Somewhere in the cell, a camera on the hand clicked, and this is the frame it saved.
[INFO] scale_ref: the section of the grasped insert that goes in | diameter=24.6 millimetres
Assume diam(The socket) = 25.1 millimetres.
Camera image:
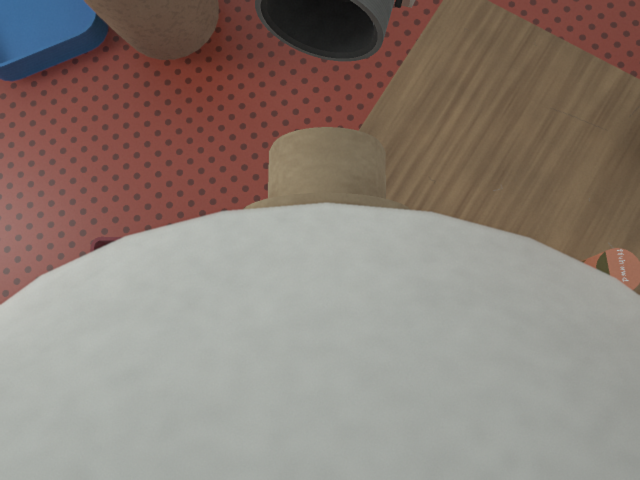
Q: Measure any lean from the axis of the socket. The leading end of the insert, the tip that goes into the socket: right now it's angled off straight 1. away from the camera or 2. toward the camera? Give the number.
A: 1
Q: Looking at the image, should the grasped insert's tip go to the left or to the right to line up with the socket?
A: Left
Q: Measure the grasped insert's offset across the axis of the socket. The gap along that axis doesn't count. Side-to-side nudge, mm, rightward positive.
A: -9.5 mm
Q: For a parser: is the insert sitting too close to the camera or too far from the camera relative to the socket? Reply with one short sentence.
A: It is too close to the camera.
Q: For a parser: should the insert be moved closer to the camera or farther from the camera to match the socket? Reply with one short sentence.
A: It should be moved farther from the camera.
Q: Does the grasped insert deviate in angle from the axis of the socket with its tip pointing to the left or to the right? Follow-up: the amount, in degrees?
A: Left, 15°
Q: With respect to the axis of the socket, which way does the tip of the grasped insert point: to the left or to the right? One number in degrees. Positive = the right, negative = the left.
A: -15
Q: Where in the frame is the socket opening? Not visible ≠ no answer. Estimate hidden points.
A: (318, 24)
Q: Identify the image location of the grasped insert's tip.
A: (327, 149)
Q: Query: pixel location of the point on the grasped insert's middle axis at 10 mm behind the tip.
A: (326, 194)
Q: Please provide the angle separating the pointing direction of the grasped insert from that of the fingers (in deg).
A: 58°
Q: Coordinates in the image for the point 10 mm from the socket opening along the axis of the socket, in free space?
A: (306, 65)
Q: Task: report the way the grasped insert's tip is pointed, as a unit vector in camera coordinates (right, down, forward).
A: [0.01, -0.98, 0.21]
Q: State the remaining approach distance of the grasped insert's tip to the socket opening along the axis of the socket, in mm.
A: 27.9 mm
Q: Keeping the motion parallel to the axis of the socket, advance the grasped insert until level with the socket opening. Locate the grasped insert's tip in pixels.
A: (360, 33)
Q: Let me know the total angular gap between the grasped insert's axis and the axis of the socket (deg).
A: 15°
